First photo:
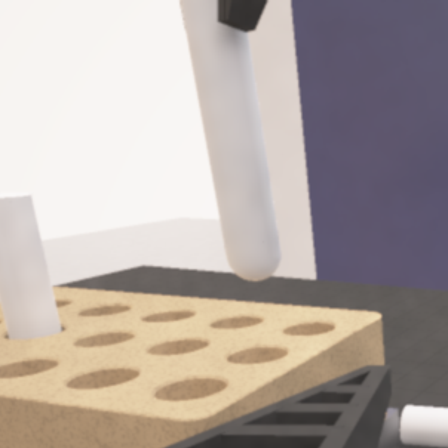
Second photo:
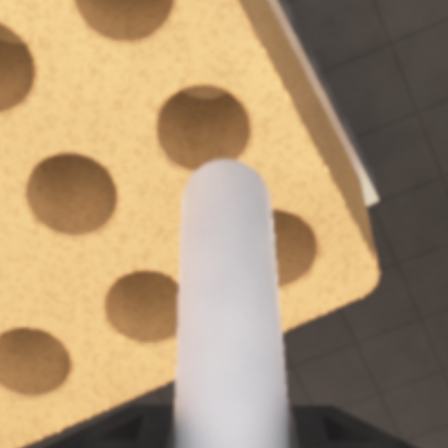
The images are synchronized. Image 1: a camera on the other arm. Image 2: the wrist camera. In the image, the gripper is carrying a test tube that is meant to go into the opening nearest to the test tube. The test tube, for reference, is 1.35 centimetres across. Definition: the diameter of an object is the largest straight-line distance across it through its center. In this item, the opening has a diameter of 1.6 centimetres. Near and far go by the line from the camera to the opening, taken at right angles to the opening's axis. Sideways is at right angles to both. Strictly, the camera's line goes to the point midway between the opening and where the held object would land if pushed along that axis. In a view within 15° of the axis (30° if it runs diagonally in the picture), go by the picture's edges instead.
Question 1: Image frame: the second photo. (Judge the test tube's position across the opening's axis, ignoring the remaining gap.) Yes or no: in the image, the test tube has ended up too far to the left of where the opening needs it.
No
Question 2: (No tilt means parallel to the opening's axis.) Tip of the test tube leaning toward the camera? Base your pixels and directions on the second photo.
Yes
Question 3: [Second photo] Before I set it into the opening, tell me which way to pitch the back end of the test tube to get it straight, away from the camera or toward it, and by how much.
Toward the camera by 3°
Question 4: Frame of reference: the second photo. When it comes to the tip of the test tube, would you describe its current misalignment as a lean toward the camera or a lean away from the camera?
Toward
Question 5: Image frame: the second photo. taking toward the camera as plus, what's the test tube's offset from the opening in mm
+1 mm
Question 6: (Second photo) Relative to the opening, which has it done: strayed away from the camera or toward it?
toward
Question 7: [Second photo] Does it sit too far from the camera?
No.
